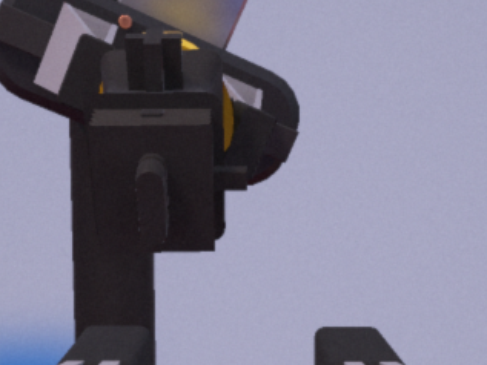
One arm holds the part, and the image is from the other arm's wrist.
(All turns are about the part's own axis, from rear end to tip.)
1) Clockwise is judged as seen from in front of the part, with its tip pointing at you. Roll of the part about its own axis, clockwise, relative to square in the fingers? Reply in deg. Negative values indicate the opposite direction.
-25

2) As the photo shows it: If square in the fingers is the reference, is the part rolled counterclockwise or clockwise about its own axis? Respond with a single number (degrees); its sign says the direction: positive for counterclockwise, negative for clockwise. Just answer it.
25

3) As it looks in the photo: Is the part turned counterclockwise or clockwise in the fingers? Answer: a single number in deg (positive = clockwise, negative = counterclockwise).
-25

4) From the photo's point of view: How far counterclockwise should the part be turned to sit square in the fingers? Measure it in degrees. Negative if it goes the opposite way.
-25
